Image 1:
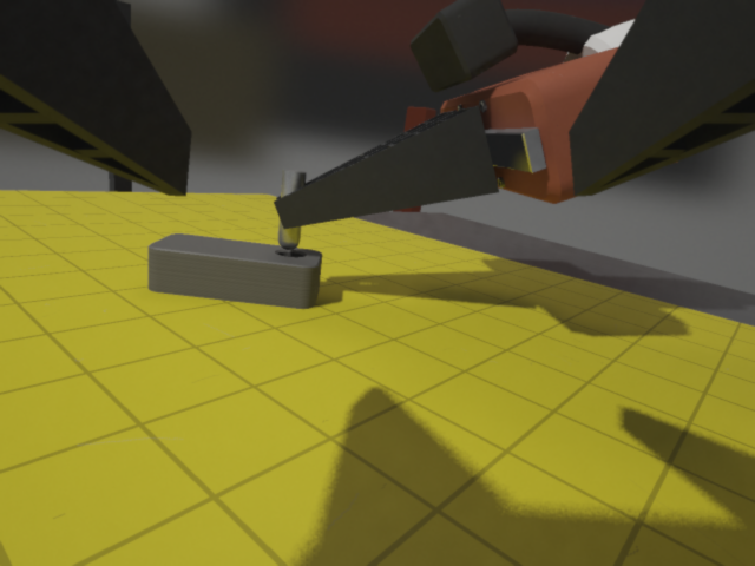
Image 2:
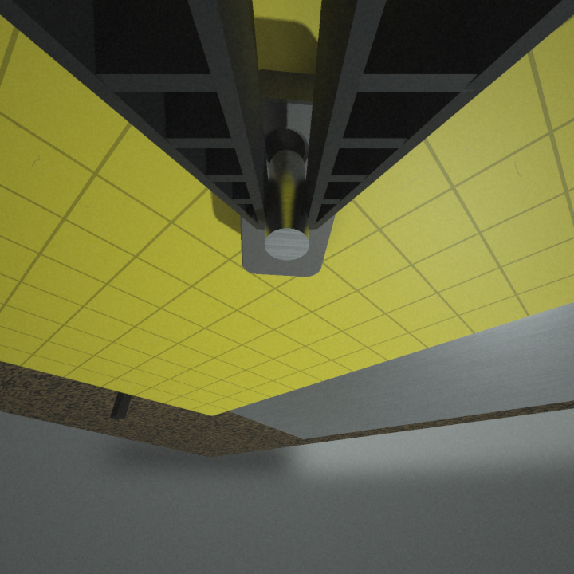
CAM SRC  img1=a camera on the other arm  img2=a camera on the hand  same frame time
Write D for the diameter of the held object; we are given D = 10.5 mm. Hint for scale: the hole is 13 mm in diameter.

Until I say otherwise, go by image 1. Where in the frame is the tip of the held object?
[288, 249]

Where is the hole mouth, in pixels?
[290, 253]

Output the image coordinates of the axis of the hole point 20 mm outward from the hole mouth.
[294, 211]

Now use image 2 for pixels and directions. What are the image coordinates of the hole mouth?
[284, 151]

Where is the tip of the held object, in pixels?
[286, 159]

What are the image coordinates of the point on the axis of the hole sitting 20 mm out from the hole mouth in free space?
[283, 192]

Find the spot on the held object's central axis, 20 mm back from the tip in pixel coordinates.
[286, 201]

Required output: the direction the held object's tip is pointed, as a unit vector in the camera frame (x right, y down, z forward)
[0.00, -0.80, 0.61]

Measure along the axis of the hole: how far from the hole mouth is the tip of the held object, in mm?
1.9 mm

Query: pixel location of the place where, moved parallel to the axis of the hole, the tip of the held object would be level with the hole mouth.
[286, 155]

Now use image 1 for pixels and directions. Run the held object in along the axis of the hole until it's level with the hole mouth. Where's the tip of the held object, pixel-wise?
[287, 253]

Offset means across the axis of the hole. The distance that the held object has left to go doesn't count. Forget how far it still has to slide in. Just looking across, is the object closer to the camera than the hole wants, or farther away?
closer
